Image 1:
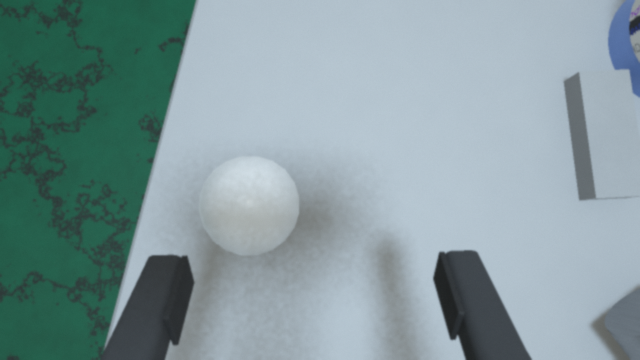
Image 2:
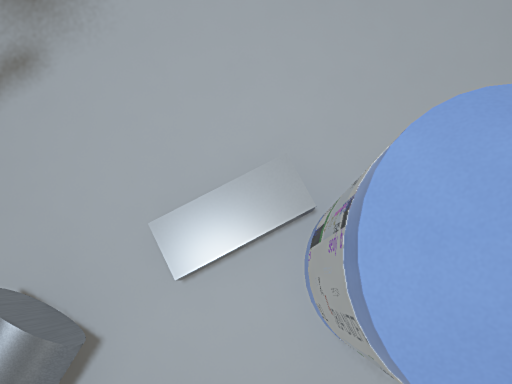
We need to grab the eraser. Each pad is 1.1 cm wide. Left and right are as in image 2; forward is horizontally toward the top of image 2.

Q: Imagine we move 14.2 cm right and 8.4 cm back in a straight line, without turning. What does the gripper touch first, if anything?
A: The bottle
